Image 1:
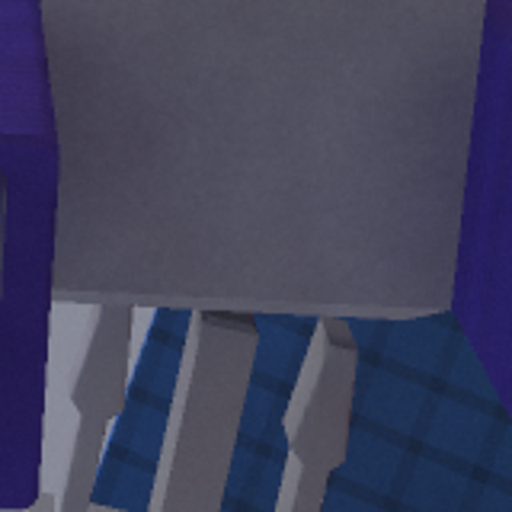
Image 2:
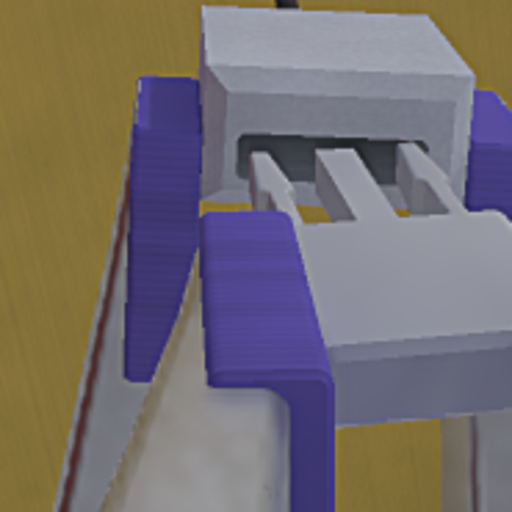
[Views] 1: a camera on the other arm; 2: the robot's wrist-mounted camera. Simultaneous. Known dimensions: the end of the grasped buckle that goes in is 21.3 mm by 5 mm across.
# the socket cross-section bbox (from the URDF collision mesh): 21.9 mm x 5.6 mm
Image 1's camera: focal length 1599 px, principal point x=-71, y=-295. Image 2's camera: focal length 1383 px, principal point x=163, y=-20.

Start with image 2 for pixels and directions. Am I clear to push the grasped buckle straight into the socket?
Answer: No. Swing the grasped buckle's back end 6° to the left and 8° toward the viewer, pivoting on its tip. Twist it 3° clockwise, as seen from its back end. Then slide it straight in.
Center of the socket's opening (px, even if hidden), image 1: x=228, y=281
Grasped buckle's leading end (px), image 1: x=228, y=308
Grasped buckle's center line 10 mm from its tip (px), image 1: x=201, y=430
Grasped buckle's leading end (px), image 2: x=332, y=167
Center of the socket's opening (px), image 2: x=331, y=160
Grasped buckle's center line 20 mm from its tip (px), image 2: x=383, y=252
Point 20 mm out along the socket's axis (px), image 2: x=353, y=225
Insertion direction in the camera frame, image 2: [0.01, -0.20, 0.98]
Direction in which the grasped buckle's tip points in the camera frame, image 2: [-0.14, -0.29, 0.95]
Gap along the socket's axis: 2.1 mm
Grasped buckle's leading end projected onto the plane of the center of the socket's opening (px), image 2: x=330, y=161
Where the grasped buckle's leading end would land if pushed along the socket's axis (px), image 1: x=230, y=282
